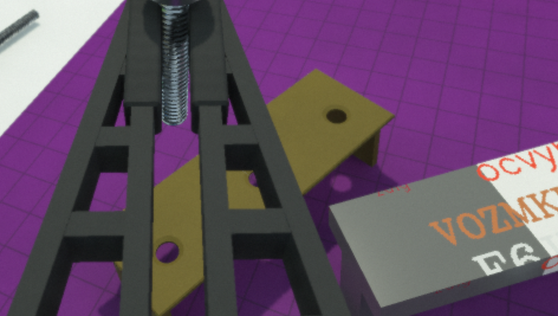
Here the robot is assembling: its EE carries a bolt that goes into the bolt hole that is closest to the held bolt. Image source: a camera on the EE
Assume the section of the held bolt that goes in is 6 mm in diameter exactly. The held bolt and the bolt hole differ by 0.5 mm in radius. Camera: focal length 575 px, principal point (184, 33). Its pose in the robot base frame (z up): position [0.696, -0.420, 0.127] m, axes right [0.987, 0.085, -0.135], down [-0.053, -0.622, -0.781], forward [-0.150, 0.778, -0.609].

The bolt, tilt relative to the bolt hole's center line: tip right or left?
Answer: left
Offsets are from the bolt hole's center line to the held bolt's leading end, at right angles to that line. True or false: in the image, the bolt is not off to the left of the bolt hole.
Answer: True
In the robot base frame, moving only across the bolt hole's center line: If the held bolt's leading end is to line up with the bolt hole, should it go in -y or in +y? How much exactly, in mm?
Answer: +y, 5.1 mm
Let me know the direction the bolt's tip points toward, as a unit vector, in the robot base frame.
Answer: [-0.17, 0.15, -0.97]
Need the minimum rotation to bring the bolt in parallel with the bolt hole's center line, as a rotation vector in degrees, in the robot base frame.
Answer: [-9, -10, 0]
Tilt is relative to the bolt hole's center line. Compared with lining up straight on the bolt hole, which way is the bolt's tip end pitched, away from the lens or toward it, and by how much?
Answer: Away from the lens, 11°
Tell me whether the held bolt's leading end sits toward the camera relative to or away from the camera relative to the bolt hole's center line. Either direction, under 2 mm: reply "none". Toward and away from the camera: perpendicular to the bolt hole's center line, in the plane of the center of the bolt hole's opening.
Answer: toward
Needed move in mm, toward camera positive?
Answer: -8.3 mm
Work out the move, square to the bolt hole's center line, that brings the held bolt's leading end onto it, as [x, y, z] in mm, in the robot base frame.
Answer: [-11.4, 5.1, 0.0]
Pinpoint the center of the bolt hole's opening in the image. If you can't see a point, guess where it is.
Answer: (167, 250)
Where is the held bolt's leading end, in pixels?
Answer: (173, 115)
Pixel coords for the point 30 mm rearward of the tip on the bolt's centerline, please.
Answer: (174, 17)
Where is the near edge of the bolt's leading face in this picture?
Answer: (176, 126)
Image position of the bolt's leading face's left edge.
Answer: (160, 117)
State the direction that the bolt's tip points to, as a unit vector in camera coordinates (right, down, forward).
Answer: [-0.02, 0.68, 0.74]
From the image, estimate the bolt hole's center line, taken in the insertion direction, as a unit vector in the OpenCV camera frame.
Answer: [0.13, 0.78, 0.61]
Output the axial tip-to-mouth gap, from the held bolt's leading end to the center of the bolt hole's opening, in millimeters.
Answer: 61.1 mm
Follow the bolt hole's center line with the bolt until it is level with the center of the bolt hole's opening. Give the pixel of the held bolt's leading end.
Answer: (205, 267)
